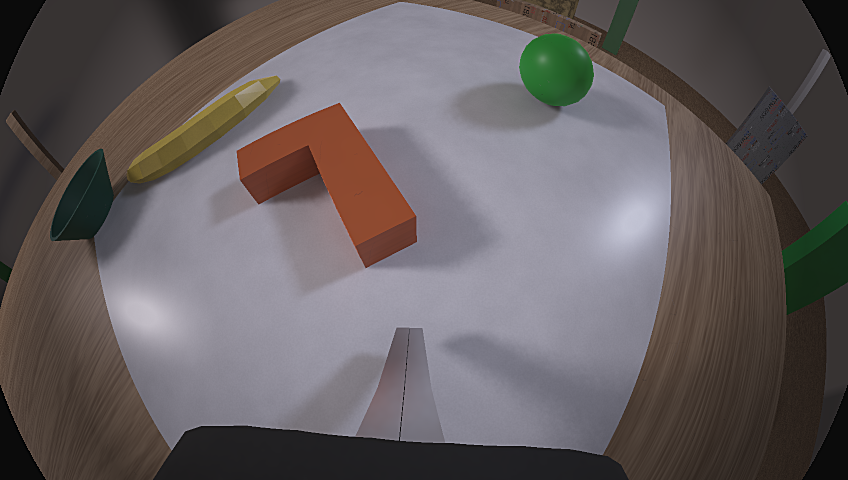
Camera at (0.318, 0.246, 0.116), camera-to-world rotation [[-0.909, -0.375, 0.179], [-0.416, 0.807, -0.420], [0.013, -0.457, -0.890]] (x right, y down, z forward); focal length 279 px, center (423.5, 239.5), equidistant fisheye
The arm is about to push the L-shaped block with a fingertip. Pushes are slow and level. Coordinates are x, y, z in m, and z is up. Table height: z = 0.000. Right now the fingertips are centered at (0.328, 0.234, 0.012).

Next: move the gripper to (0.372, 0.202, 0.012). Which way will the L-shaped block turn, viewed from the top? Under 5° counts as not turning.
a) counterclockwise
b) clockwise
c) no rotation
c
